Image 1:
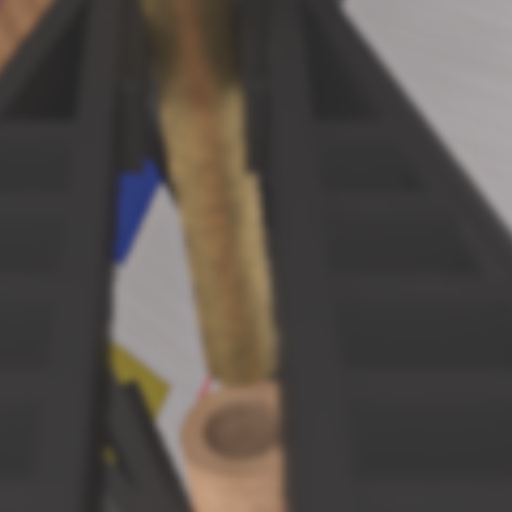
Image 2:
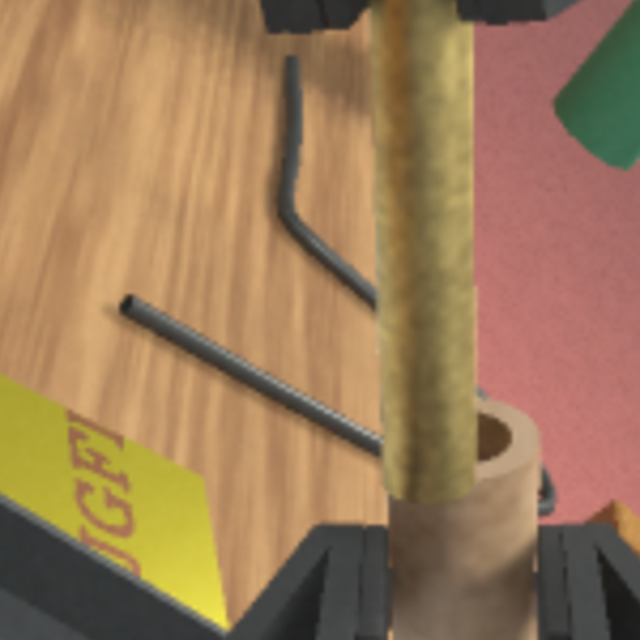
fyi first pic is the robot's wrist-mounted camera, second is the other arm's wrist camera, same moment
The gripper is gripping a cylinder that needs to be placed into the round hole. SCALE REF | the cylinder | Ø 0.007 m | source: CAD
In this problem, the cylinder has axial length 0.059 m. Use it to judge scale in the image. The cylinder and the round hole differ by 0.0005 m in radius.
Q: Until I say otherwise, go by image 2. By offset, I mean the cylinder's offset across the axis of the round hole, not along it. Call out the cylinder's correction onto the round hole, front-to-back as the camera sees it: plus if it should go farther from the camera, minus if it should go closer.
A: +7.7 mm
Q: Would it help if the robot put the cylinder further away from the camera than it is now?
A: Yes
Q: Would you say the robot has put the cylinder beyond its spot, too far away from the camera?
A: No
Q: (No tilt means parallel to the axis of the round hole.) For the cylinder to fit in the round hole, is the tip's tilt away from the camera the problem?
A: No
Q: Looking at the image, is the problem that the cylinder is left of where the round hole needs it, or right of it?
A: It's left of it.
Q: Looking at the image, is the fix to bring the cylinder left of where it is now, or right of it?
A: The fix is to bring it right.
